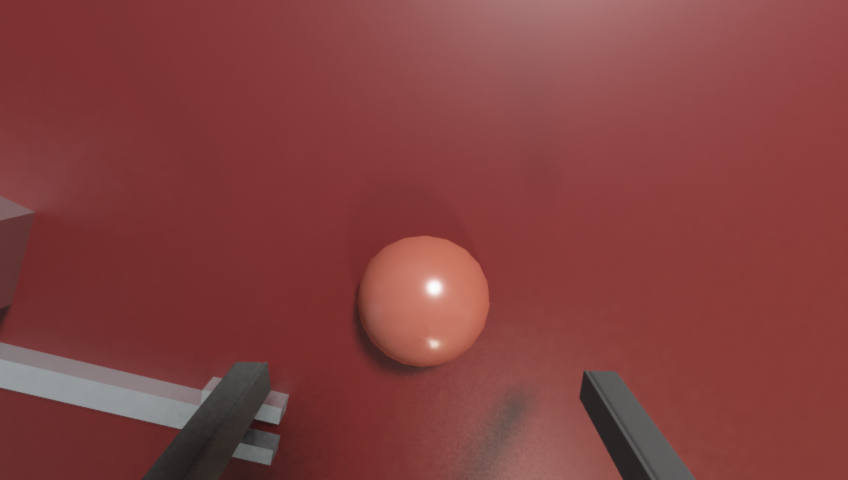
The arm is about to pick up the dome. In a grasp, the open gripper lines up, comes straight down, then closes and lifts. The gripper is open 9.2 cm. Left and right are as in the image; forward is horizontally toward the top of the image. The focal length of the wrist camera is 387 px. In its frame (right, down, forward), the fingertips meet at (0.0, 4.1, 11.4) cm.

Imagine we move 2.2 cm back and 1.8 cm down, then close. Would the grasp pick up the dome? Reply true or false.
false
